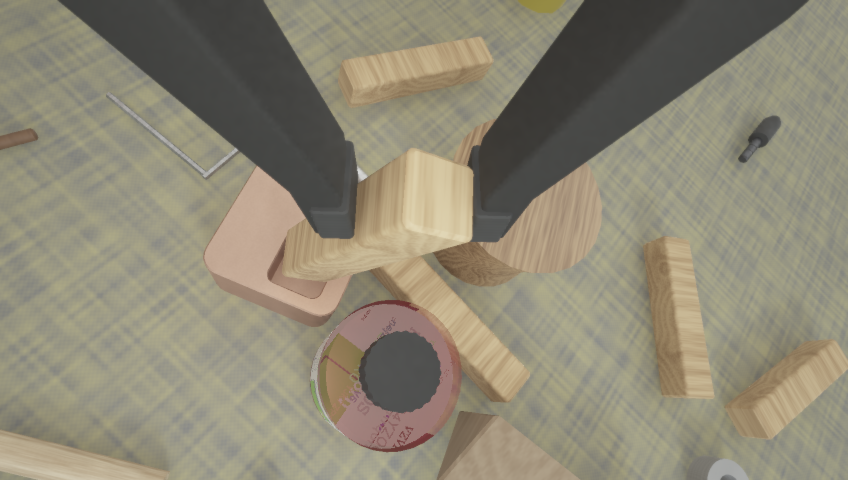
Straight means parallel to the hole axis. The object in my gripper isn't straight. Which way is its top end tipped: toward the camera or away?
Toward the camera.
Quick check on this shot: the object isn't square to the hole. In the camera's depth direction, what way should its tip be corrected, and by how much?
Toward the camera, 3°
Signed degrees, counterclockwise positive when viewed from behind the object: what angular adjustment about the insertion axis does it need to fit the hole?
-20
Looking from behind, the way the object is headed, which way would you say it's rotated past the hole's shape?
Counterclockwise.
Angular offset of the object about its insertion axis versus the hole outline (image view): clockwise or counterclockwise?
counterclockwise
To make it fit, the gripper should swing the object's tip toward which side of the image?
Right
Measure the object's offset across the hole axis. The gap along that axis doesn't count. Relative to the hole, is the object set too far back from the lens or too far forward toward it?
Too far back from the lens, 2.7 mm.
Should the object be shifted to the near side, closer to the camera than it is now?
Yes
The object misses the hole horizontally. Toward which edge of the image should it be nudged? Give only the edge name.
left
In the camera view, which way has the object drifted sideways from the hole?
To the right
